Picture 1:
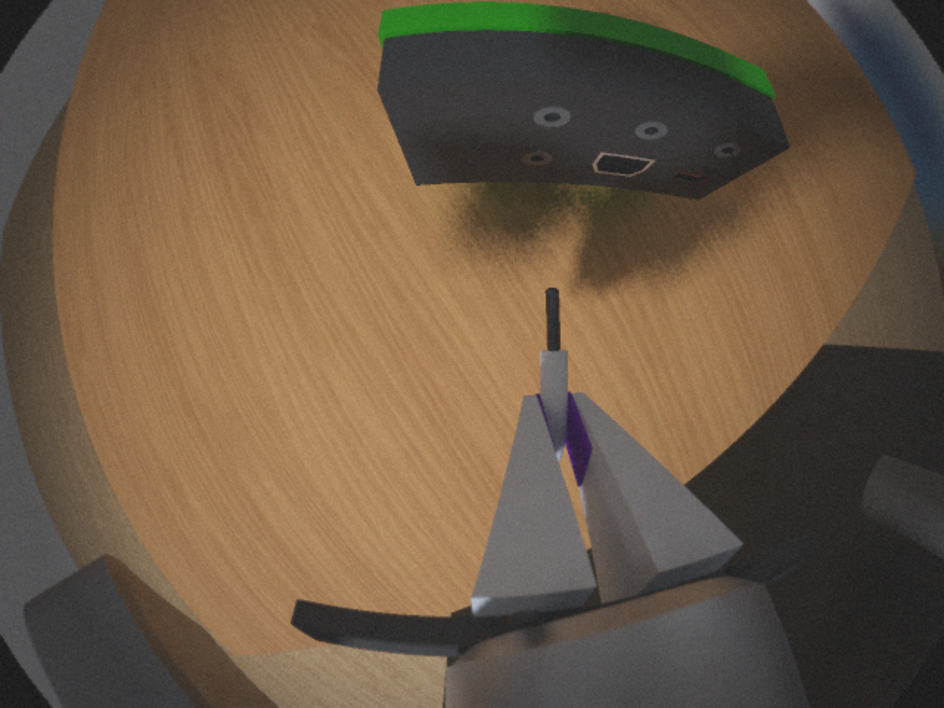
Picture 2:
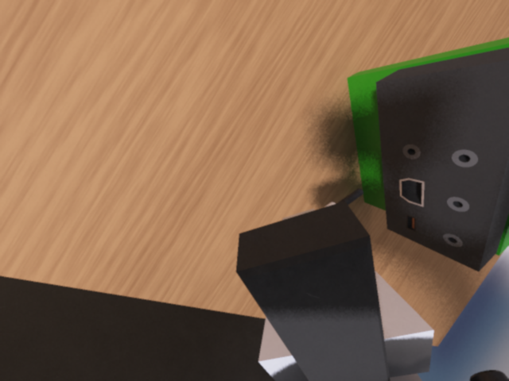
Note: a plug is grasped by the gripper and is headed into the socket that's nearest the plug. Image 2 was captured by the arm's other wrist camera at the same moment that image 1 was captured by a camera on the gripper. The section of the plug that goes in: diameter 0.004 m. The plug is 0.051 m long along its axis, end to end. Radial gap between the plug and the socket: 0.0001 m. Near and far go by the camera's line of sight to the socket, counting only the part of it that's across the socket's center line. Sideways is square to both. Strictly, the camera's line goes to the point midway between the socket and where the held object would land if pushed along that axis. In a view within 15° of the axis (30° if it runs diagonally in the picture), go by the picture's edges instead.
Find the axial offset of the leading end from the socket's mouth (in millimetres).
42.0 mm
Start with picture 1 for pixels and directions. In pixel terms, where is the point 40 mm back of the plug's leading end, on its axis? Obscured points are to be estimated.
(553, 425)
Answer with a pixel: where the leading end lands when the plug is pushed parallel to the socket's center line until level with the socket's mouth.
(541, 158)
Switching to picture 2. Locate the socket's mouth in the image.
(411, 151)
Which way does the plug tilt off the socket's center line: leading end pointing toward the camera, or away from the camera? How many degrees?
Away, 0.2°
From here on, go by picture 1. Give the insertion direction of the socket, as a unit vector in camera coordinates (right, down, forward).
[-0.03, -1.00, -0.06]
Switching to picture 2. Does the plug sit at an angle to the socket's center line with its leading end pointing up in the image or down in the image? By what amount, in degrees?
Down, 0.2°
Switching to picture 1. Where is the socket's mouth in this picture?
(537, 158)
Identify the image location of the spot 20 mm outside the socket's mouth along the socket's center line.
(542, 216)
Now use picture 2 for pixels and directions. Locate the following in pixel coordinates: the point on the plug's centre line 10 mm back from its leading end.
(347, 200)
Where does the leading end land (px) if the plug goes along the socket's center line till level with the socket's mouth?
(412, 153)
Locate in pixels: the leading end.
(360, 190)
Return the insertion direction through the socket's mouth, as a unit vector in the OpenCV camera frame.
[0.83, -0.51, 0.23]
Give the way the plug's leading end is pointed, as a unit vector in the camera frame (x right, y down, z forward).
[0.83, -0.51, 0.24]
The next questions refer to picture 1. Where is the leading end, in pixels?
(552, 288)
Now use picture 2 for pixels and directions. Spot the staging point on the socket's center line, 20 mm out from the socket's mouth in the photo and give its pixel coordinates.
(388, 168)
